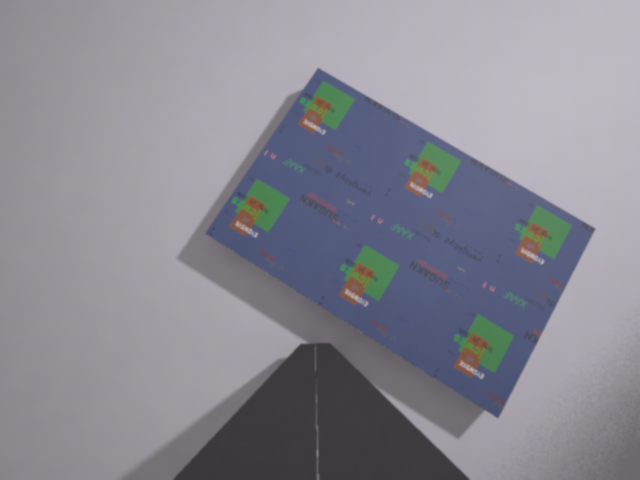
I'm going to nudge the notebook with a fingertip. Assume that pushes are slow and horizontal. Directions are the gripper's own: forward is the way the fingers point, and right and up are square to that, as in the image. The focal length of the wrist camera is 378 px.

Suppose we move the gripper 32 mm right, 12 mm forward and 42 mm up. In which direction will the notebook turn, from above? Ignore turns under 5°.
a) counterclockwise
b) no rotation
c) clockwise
b
